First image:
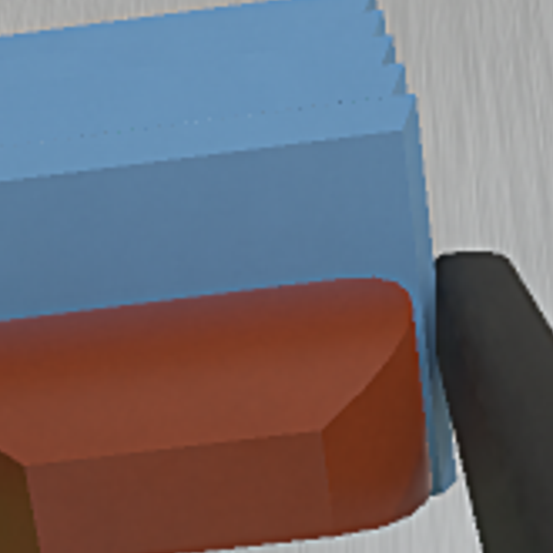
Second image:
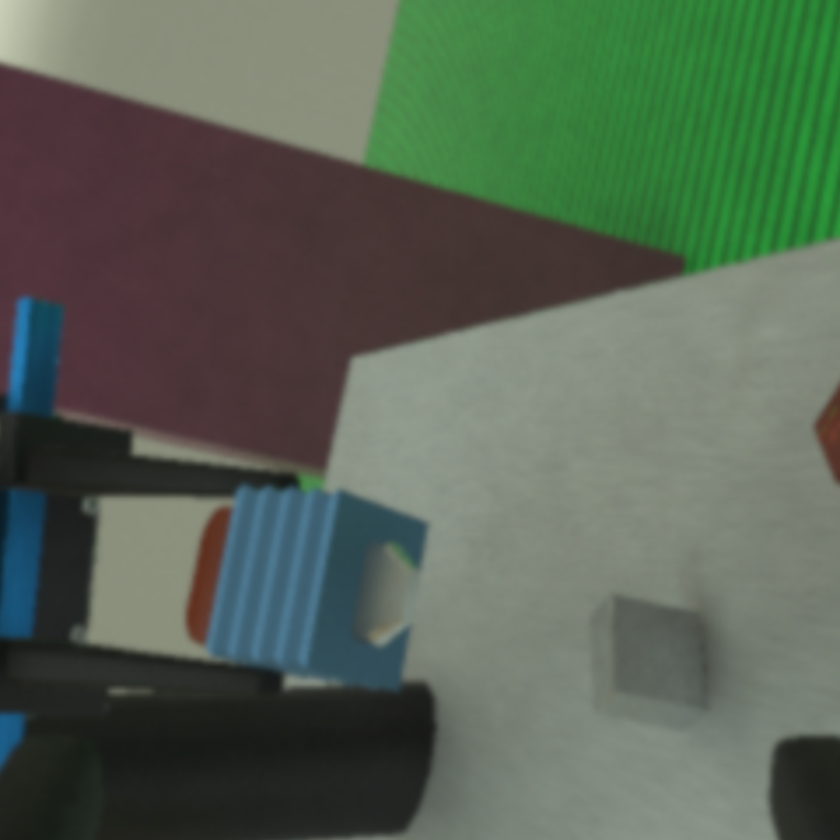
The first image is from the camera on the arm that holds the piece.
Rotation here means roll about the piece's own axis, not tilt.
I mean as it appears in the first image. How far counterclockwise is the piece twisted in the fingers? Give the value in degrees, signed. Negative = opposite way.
+8
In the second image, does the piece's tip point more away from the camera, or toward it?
toward
